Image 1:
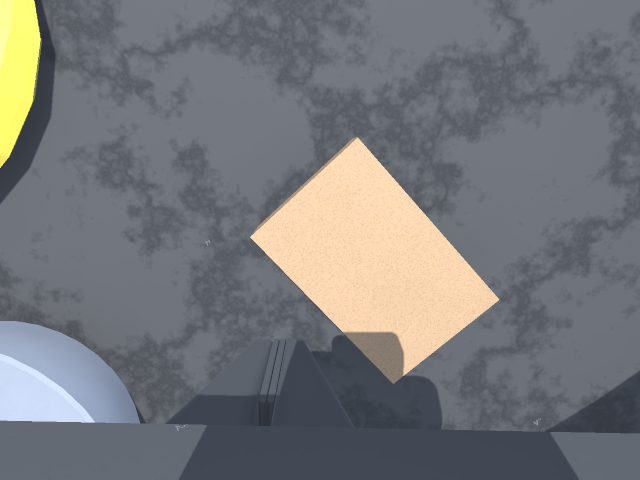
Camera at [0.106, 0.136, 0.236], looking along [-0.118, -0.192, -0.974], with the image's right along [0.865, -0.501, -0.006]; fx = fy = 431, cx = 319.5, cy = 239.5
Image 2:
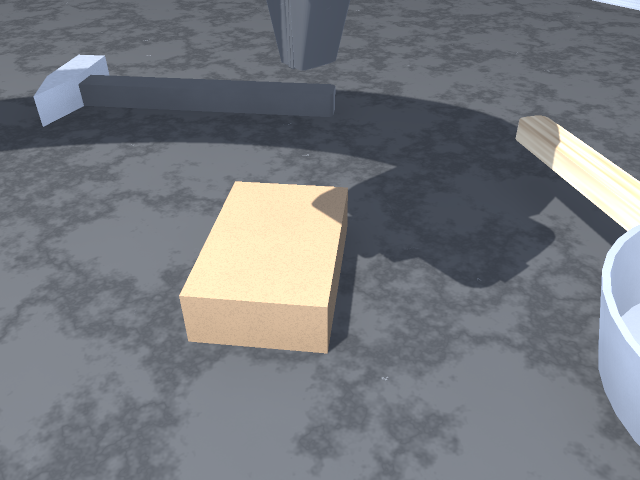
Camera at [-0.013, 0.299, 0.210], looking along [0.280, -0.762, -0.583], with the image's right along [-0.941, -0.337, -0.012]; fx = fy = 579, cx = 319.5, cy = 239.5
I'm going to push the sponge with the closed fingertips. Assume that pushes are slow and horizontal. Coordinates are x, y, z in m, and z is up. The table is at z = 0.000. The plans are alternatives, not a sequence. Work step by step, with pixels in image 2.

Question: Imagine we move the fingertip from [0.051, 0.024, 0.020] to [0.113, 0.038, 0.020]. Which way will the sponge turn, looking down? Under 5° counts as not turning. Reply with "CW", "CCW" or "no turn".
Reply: Center of mass: [275, 257]
Path: [379, 223] to [273, 217]
Looking along the push, its line passes 0.033 m right of the center of mass.
Pushing on the right turns it counterclockwise.
Answer: CCW

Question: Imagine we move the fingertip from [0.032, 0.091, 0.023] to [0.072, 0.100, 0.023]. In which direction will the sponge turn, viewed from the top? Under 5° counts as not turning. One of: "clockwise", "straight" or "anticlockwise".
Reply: Center of mass: [275, 257]
Path: [383, 299] to [298, 292]
Looking along the push, its line passes 0.036 m left of the center of mass.
Pushing on the left turns it clockwise.
Answer: clockwise

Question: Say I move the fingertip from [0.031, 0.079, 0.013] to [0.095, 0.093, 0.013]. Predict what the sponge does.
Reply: Center of mass: [275, 257]
Path: [389, 298] to [263, 288]
Looking along the push, its line passes 0.025 m left of the center of mass.
Pushing on the left turns it clockwise.
Answer: It slides, and turns clockwise by about 35° (seen from above).
